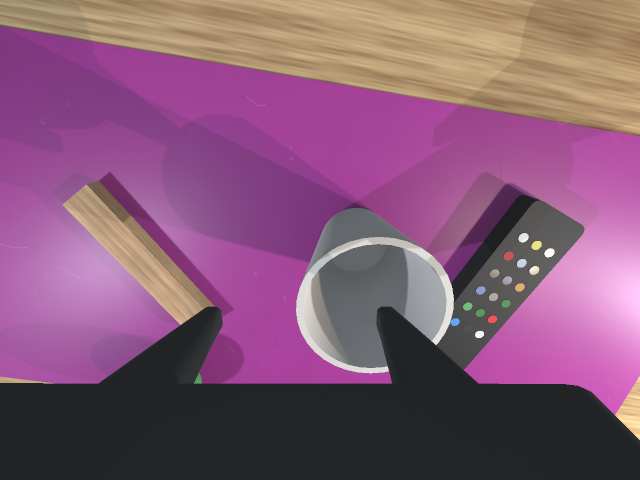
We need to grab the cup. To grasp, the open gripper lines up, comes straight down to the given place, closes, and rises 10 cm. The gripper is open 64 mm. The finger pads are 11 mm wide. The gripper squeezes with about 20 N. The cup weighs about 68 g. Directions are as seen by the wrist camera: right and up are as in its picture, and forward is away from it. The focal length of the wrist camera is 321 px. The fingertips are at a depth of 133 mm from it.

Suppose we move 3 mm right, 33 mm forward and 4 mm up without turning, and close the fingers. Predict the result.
It's held firmly, and lifts cleanly.

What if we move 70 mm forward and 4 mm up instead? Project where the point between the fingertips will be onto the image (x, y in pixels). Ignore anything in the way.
(306, 284)

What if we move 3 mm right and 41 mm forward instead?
(309, 298)
